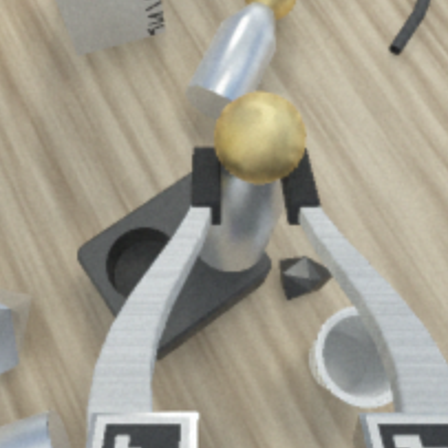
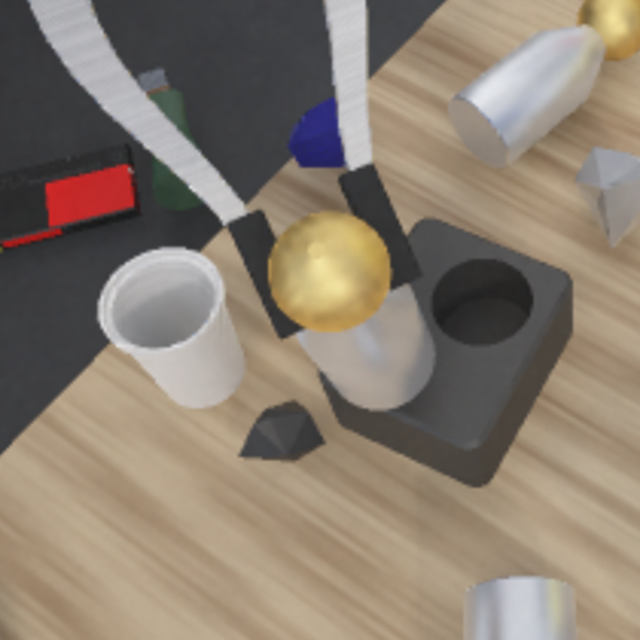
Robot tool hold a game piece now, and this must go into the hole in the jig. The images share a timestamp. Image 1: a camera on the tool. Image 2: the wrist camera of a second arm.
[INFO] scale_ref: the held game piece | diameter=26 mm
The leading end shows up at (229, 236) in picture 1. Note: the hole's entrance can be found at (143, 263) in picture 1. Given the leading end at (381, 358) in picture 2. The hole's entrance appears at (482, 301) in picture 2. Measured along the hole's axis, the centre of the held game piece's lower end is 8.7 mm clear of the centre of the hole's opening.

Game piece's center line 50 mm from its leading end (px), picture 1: (253, 159)
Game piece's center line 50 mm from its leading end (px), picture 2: (340, 289)
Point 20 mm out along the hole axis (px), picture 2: (475, 259)
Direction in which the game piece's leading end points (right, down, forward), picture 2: [0.02, 0.34, 0.94]
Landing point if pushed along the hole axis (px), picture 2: (386, 374)
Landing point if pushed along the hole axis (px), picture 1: (228, 242)
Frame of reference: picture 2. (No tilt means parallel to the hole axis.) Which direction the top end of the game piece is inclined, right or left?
It is inclined to the left.
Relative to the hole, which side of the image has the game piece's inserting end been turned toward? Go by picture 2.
Right
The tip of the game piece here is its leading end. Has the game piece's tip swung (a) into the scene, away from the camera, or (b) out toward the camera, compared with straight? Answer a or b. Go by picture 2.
a
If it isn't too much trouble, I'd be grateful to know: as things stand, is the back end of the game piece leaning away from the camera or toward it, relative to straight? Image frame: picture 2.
Toward
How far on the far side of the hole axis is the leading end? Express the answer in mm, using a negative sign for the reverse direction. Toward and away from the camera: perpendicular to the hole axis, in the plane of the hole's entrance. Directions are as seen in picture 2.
-15
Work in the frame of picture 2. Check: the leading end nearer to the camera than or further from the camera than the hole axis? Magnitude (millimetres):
Nearer, 15 mm
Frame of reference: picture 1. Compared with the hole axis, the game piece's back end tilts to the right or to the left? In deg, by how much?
Right, 6 degrees
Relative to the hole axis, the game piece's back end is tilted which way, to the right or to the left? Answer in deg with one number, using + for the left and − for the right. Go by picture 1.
-6
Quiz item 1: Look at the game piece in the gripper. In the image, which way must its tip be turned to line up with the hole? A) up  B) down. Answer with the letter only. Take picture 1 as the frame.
A
